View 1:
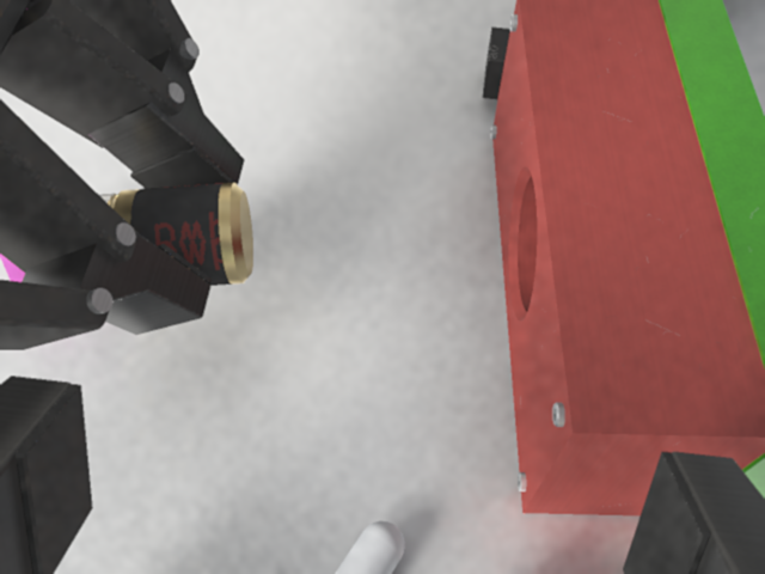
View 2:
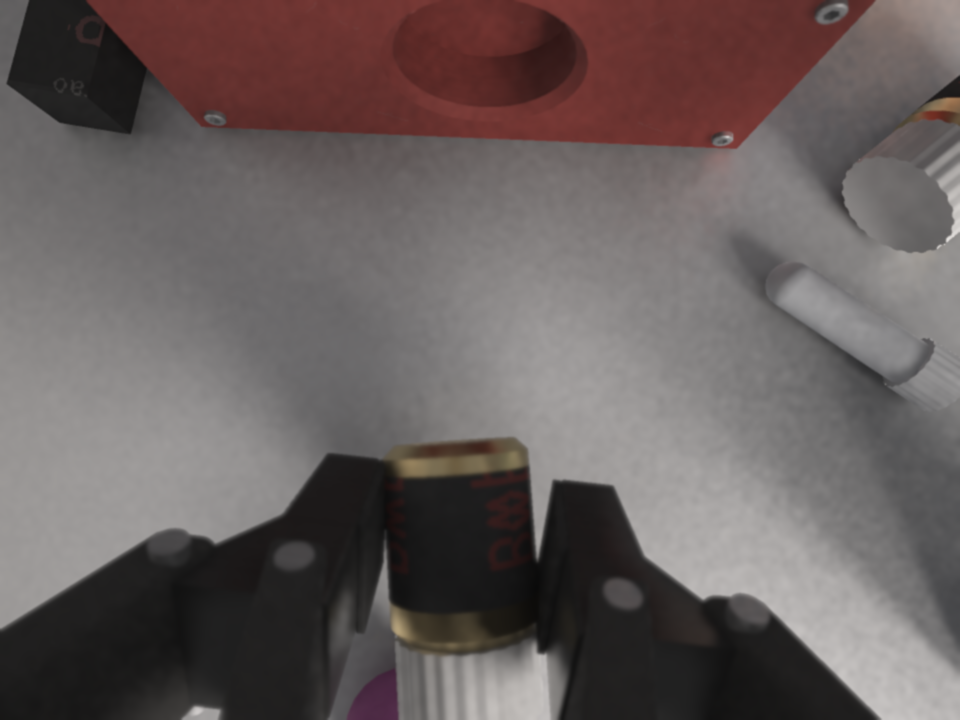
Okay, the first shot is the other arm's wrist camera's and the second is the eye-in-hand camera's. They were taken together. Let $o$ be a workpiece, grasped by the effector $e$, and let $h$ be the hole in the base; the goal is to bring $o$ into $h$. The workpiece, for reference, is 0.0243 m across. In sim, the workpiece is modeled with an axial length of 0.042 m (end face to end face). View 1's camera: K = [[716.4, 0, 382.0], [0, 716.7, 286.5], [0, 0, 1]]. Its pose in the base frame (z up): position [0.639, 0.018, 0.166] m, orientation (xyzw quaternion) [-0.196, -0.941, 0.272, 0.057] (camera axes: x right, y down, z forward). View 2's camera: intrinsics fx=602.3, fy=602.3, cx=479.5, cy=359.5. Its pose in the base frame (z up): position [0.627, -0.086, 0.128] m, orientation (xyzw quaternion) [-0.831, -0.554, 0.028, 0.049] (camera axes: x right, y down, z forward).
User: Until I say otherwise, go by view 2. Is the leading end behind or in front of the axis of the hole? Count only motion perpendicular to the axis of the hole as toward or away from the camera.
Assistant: Behind
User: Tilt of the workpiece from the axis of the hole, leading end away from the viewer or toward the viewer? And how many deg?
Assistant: 0 degrees
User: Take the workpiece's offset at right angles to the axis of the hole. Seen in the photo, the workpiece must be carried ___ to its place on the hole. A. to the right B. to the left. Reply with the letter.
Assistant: A
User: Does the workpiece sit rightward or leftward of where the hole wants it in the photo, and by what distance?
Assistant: Leftward, 2.4 mm
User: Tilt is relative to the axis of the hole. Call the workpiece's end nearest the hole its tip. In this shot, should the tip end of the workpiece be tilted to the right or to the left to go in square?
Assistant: It should be tilted to the right.
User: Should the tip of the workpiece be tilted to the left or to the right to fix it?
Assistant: The tip should be tilted to the right.
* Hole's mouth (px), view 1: [521, 244]
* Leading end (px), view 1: [247, 232]
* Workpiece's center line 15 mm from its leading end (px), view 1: [184, 237]
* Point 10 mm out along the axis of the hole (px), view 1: [479, 243]
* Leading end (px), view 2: [454, 441]
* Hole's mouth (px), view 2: [484, 69]
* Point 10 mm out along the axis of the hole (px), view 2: [481, 122]
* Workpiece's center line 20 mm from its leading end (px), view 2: [462, 564]
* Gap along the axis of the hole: 66.0 mm
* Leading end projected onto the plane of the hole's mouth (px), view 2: [470, 71]
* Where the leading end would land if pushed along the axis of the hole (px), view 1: [520, 238]
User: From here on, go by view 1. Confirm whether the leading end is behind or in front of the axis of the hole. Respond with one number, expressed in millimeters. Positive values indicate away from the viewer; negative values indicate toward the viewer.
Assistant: 2.0
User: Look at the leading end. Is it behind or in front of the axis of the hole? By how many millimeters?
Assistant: Behind, 2.0 mm
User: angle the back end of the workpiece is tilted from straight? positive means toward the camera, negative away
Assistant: +4°
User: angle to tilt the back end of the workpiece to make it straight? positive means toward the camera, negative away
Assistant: -4°
